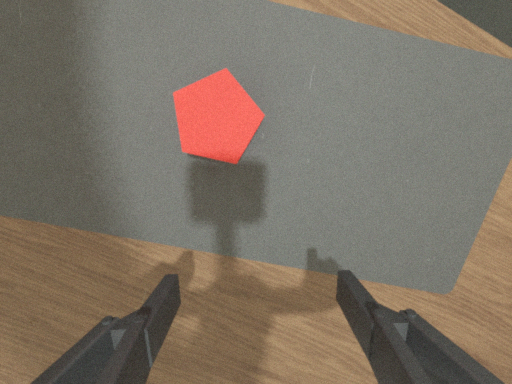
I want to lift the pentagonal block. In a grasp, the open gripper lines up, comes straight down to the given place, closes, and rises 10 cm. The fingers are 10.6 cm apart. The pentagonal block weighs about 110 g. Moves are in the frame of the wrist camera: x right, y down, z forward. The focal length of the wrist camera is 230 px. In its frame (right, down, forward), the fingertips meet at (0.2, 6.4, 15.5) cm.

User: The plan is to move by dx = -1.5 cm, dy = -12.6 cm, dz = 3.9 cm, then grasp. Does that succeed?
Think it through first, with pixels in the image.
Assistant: Open fingertips: (176, 120) and (302, 117)
Their height above the table: 2.4 cm
Way in: clear.
The fingers overlap it by 1.2 cm from their tips.
Width at the pads: 6.8 cm
Once gripped, the pads press on it head-on.
Weight: about 110 g
Center of mass: (219, 121), 0.3 cm horizontally from the middle of where it's gripped
The pads can hold that.
Answer: Yes
